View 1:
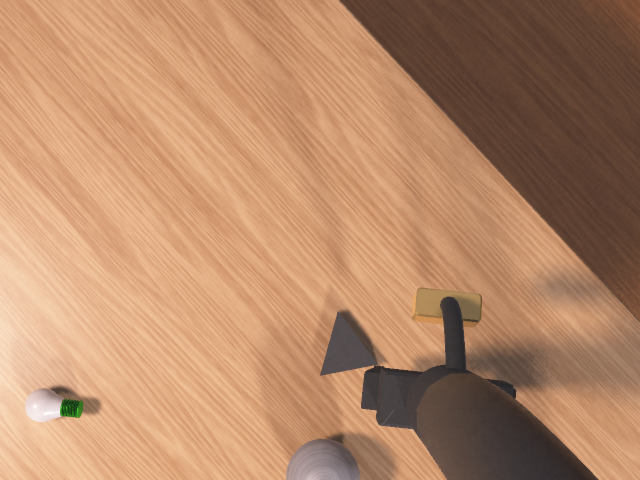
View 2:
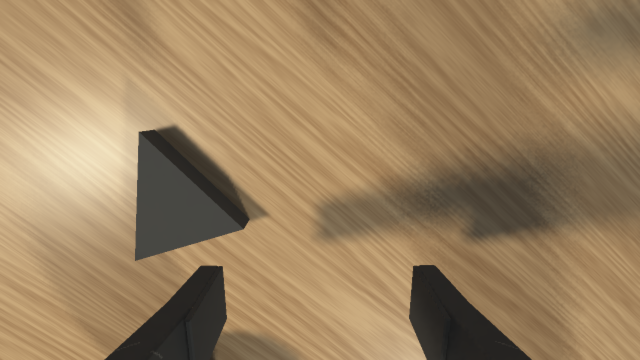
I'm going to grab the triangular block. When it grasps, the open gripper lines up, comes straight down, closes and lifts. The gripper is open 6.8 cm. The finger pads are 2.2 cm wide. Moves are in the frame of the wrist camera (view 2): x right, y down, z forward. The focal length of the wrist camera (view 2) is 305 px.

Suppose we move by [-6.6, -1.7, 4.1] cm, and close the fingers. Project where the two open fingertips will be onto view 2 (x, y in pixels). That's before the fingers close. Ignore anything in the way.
[118, 228] and [254, 228]

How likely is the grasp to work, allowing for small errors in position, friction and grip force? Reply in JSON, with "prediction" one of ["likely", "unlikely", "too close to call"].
{"prediction": "likely"}
